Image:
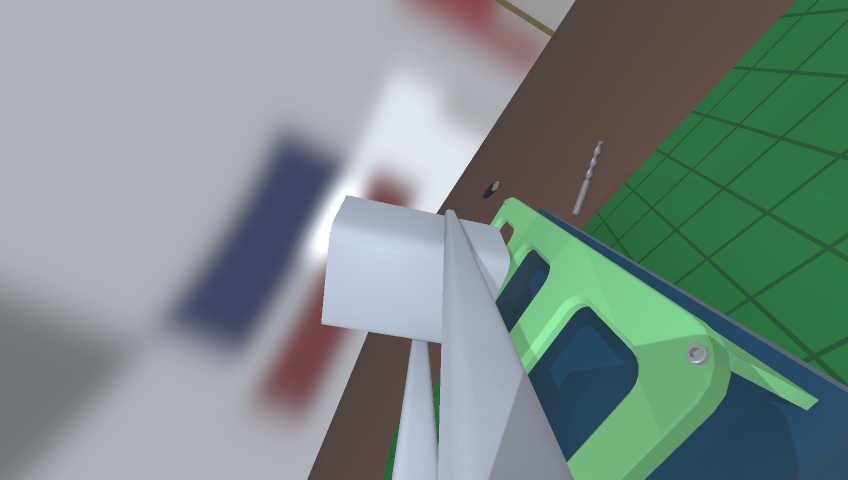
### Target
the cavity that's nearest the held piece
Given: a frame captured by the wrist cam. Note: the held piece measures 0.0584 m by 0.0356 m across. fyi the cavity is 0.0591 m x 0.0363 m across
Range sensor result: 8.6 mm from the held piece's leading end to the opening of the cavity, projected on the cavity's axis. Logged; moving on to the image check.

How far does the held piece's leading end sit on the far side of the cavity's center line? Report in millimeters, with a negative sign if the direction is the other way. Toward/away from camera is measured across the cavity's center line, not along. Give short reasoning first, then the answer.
Leading end at [483, 287], cavity at [502, 304]
Gap along the axis ≈ 8.6 mm
Pushed straight in, it lands at [497, 294]
Its miss has a component of 8.2 px to the far side
Scale that way ≈ 0.85 px/mm
Offset = 8.2 / 0.85 = 9.6 mm
So: 9.6
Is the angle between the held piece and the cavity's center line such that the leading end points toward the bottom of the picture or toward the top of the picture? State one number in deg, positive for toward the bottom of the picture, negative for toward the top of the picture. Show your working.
Leading end at [483, 287]
50 mm back along its center line: [386, 269]
If it were straight, that would be at [395, 243]
The difference has a component of 27.3 px toward the bottom of the picture
At about 2.05 px/mm, that's 27.3 / 2.05 = 13.3 mm
Its rear end leans asin(13.3 / 50) = 15° that way, so its leading end points toward the top of the picture
So: -15
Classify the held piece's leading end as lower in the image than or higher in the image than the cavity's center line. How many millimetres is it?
higher, 3.4 mm
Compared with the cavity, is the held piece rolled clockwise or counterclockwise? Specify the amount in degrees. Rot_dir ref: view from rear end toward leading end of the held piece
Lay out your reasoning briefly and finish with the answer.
Across its leading end, its midline runs from [466, 327] to [503, 239]
Matched to the cavity, that would run from [468, 335] to [500, 234]
So it's rolled about 13° clockwise
So: clockwise, 13°
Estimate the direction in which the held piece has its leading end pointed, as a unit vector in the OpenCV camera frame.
[0.97, 0.19, 0.12]
